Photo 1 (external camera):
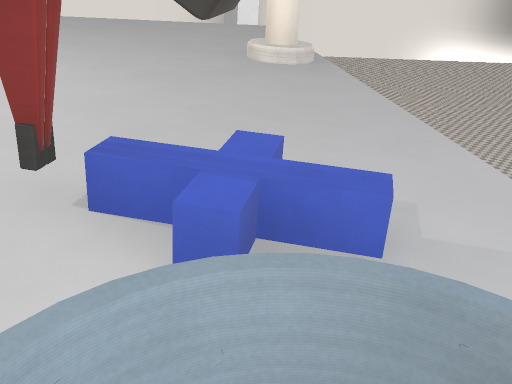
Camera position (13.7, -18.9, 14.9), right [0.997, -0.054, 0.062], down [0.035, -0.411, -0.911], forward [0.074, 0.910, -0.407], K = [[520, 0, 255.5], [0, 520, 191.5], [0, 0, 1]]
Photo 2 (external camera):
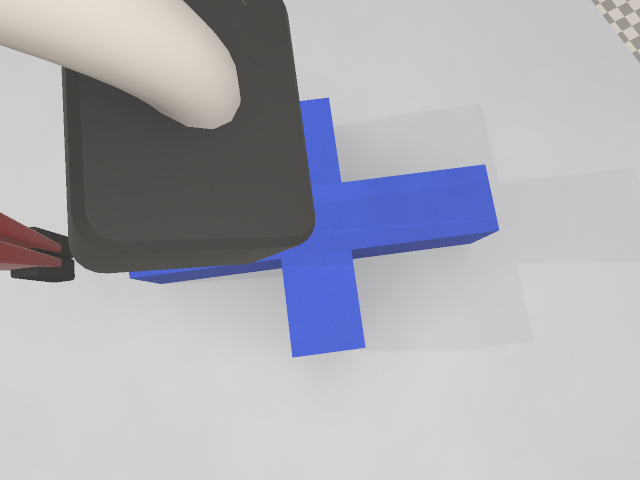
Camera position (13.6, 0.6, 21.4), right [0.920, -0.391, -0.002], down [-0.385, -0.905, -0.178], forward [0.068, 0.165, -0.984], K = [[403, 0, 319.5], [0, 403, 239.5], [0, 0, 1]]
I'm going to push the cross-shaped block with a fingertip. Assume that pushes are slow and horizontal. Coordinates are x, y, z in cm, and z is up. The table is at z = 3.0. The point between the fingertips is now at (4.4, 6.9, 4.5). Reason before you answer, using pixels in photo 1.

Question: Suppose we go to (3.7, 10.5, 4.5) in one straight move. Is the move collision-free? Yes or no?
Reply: Path of the gripper's tip: (38, 163) to (45, 141)
Height above the table: 1.5 cm to 1.5 cm
Nothing is in the way.
Answer: Yes
